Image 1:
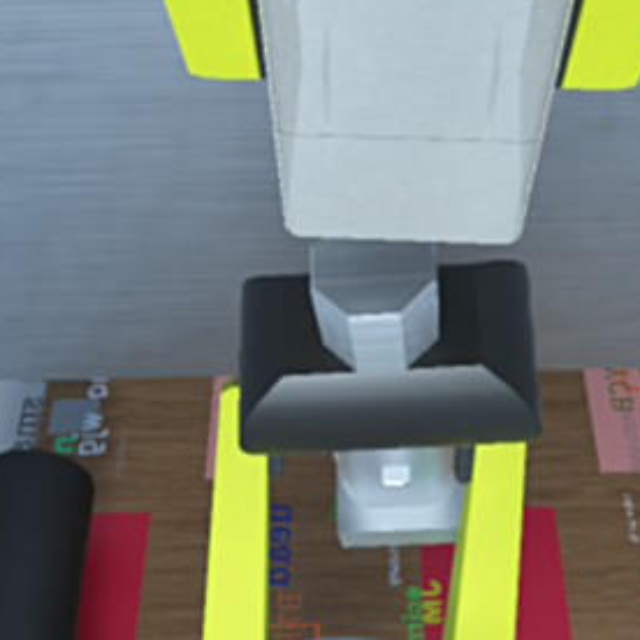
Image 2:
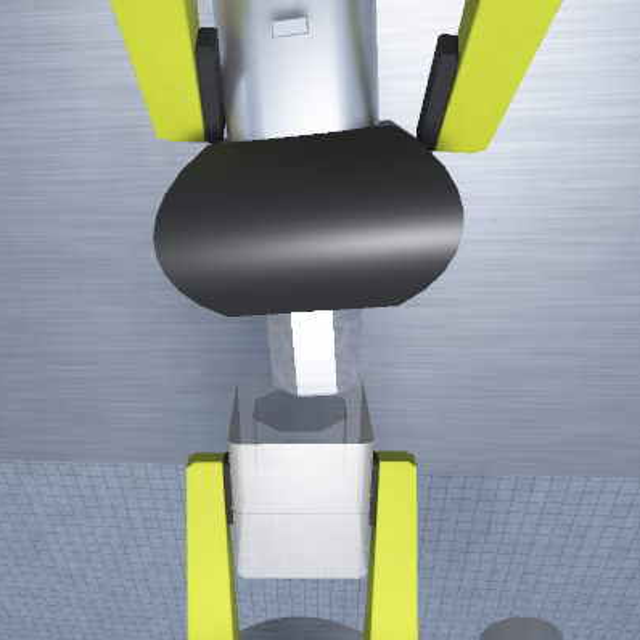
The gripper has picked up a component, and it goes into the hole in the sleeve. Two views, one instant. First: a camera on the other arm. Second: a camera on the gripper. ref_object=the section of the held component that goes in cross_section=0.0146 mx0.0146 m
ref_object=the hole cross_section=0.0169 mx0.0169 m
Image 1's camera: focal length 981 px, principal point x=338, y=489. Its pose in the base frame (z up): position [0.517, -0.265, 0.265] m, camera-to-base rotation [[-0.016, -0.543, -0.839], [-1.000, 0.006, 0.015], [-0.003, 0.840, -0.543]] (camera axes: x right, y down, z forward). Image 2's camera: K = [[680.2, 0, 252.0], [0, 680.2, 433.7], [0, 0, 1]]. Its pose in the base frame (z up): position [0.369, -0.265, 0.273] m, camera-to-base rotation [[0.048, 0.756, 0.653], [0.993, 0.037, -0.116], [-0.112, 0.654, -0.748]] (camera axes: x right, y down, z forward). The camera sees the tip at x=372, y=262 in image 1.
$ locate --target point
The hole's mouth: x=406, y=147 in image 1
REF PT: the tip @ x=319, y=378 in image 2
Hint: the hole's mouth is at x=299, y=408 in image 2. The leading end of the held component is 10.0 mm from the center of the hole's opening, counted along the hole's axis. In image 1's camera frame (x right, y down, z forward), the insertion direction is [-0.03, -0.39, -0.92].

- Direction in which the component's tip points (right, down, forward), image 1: [-0.10, -0.33, -0.94]
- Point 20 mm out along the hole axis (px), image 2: x=299, y=304
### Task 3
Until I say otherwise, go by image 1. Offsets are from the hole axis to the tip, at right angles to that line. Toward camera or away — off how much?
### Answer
8.0 mm toward the camera.
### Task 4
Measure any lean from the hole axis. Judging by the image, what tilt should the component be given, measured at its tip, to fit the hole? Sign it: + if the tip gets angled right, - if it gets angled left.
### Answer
4°
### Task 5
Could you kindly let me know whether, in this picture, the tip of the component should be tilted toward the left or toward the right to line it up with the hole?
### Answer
The tip should be tilted toward the right.
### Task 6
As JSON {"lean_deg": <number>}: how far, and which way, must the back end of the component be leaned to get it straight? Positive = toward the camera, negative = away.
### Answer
{"lean_deg": 4}
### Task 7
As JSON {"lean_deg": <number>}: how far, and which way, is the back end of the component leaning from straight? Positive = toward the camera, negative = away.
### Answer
{"lean_deg": -4}
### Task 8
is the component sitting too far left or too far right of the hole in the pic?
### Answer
too far left
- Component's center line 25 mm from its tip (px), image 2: x=308, y=223
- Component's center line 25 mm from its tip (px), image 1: x=385, y=359
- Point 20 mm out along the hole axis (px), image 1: x=400, y=258
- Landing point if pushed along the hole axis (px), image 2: x=318, y=430
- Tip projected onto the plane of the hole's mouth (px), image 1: x=373, y=205
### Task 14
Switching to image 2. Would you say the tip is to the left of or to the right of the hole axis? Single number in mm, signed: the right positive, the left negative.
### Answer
3.4
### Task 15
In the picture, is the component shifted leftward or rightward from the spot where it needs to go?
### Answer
It's shifted rightward.
